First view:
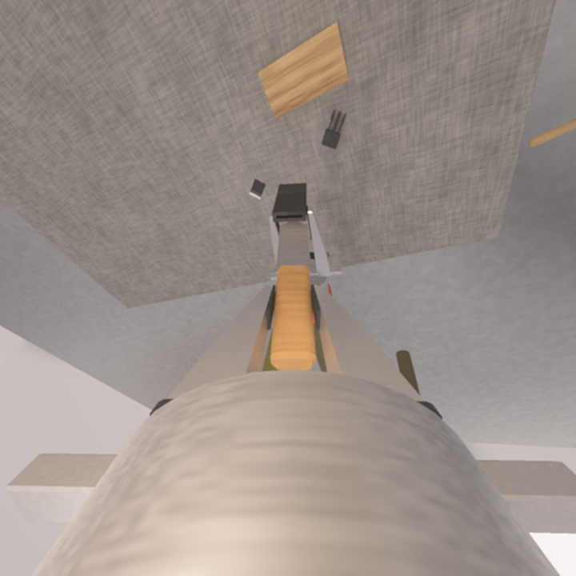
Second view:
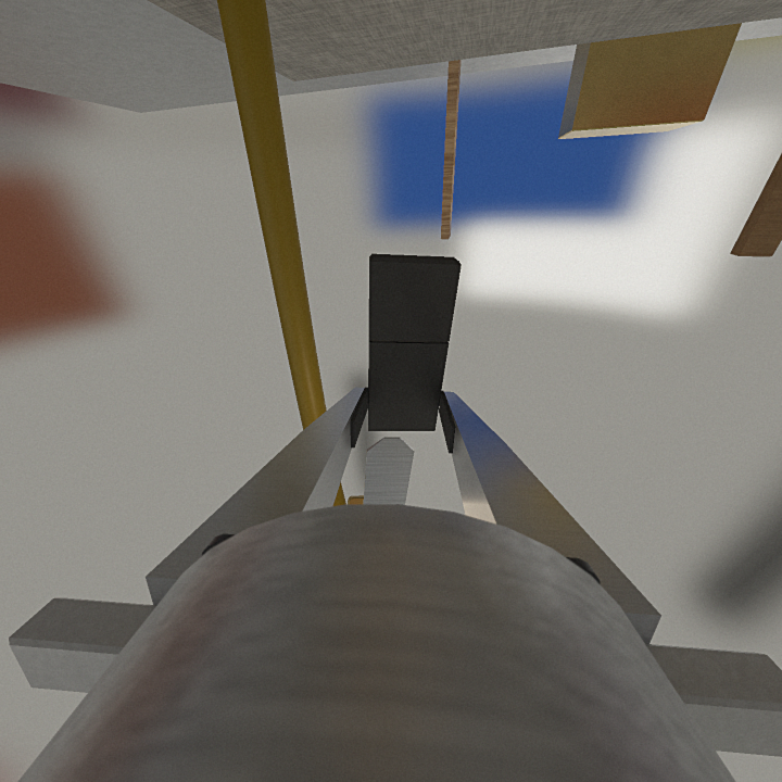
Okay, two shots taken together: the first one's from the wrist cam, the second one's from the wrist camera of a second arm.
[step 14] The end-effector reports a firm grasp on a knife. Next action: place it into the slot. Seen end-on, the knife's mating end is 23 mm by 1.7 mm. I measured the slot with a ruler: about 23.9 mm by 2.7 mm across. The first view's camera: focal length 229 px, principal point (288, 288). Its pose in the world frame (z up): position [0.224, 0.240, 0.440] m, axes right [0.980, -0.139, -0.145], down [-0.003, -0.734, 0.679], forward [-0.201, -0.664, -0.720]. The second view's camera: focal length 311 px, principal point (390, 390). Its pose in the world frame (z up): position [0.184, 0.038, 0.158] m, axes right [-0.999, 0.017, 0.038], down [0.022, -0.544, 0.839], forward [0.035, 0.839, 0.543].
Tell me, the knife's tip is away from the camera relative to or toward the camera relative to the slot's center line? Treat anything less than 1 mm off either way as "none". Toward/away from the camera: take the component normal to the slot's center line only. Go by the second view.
toward
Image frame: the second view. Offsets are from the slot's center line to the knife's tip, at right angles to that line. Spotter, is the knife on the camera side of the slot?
Yes
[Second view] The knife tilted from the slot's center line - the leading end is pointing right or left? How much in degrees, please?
2.4° right
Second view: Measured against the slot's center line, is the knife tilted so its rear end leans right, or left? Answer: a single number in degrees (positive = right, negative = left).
-2.4
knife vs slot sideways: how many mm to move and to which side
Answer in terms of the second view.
3.7 mm, right
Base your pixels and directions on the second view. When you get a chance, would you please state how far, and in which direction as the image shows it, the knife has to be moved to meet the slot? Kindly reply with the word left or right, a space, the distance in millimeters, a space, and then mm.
right 3.7 mm
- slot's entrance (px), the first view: (289, 216)
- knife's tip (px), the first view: (293, 221)
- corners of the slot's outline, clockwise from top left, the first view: (275, 215), (302, 214), (302, 217), (276, 218)
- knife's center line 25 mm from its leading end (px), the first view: (293, 236)
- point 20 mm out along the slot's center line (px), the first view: (287, 227)
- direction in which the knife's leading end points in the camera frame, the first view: [0.02, -0.69, 0.73]
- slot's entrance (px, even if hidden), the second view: (401, 424)
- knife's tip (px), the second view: (392, 437)
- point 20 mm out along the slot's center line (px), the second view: (398, 456)
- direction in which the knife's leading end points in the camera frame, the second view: [0.09, -0.84, -0.53]
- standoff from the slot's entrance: 6.5 mm
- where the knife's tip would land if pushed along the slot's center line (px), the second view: (392, 426)
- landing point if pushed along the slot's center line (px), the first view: (293, 218)
